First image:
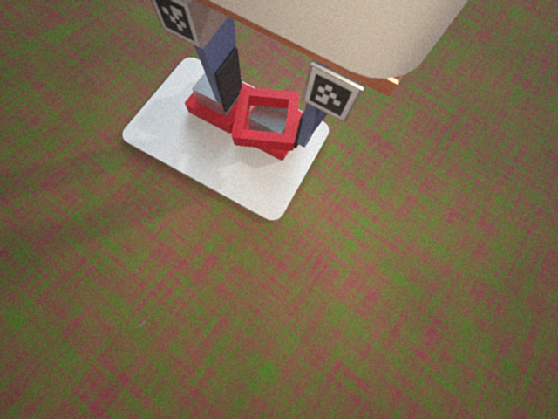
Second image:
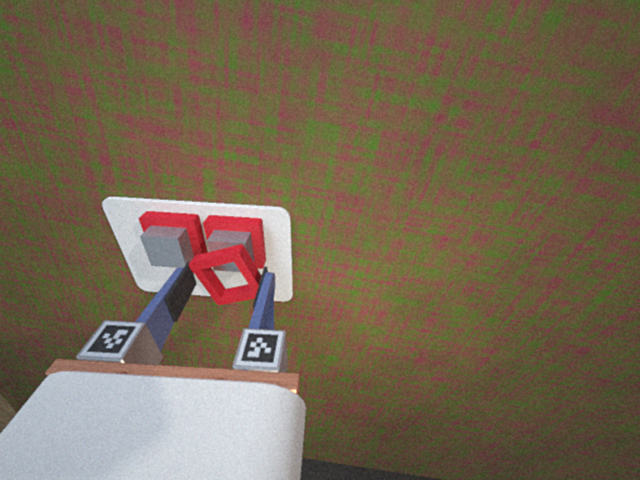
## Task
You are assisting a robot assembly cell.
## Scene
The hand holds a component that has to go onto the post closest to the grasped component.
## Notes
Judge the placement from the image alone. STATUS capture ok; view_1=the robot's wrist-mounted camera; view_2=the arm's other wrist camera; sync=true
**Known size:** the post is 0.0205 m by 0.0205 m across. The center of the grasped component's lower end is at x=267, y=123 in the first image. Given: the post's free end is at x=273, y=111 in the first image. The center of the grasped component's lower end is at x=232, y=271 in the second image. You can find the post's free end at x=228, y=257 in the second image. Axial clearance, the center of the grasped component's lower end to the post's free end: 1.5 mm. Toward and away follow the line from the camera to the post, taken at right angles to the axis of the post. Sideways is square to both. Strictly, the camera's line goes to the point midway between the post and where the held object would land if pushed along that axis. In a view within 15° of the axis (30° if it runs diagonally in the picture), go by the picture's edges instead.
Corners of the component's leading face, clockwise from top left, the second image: x=194, y=255, x=243, y=243, x=269, y=287, x=223, y=296

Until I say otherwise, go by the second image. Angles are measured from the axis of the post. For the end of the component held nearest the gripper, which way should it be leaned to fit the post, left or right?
right
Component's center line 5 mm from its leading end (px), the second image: x=228, y=277
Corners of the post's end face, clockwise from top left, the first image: x=266, y=90, x=298, y=106, x=280, y=134, x=247, y=117
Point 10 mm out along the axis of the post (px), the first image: x=274, y=99
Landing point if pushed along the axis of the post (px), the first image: x=267, y=124
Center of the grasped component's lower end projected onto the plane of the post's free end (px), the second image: x=233, y=270
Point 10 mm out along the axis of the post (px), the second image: x=222, y=269

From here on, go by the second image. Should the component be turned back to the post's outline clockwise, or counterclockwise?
clockwise

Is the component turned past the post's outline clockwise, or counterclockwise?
counterclockwise

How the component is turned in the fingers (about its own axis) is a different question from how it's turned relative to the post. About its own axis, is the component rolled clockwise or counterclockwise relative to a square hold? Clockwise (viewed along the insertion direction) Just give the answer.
Counterclockwise
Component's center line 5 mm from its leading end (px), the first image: x=266, y=117

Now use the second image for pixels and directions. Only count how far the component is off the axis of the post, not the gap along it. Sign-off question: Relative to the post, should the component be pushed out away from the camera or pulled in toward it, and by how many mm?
In toward the camera, 7 mm
